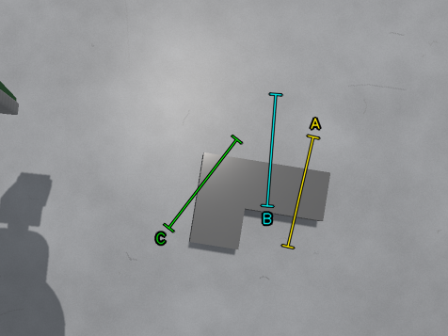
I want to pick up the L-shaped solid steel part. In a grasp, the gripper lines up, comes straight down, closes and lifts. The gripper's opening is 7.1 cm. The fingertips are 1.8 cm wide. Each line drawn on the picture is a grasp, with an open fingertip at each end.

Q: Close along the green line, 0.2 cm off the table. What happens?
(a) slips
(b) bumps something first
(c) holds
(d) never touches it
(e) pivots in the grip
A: a
